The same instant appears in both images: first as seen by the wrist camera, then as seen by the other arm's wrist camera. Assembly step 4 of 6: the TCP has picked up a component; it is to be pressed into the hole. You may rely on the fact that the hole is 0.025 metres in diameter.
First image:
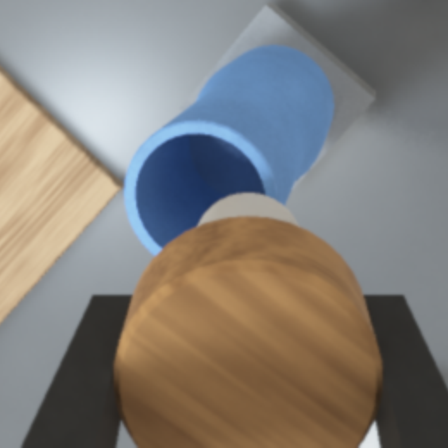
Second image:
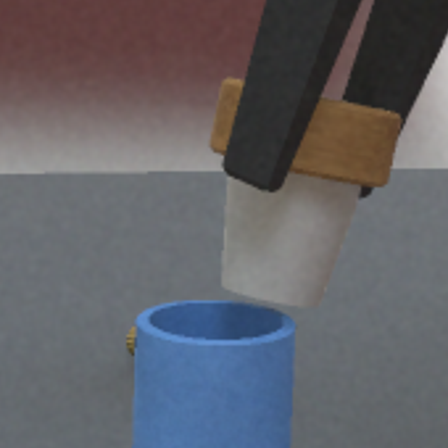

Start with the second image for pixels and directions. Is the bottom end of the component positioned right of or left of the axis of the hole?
right

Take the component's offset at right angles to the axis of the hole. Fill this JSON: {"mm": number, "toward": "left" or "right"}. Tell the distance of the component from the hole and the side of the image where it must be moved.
{"mm": 10, "toward": "left"}

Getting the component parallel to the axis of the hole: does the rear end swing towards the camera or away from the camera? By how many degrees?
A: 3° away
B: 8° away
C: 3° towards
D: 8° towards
D

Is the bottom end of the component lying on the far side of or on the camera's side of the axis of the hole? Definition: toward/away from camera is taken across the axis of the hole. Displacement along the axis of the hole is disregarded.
far side

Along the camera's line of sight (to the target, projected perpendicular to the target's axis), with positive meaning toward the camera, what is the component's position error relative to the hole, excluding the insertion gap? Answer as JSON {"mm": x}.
{"mm": -6}

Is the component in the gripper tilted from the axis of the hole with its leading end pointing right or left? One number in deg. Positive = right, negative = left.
-10

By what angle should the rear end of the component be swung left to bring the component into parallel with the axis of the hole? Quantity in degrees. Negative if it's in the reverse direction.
10

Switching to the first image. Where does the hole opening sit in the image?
[199, 199]

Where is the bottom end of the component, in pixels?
[248, 242]

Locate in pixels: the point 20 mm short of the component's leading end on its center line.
[248, 306]

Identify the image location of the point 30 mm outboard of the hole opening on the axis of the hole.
[145, 268]

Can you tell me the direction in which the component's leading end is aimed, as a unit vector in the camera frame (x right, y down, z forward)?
[0.00, -0.20, 0.98]

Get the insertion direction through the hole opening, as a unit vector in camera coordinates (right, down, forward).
[0.19, -0.11, 0.98]

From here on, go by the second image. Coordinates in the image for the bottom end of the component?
[270, 295]

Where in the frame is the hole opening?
[216, 320]

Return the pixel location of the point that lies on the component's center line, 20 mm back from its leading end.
[292, 191]

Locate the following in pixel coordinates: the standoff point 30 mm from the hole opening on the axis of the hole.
[221, 160]

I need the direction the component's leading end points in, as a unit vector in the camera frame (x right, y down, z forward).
[-0.21, 0.98, 0.05]

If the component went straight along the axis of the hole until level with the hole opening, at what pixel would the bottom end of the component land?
[269, 313]

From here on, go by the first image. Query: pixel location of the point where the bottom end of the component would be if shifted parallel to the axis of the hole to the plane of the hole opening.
[251, 235]

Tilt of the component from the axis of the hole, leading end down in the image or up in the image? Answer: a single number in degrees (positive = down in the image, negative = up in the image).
-5

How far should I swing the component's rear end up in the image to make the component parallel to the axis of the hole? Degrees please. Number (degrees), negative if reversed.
5

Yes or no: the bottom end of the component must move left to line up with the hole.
yes

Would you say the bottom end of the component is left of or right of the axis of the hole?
right
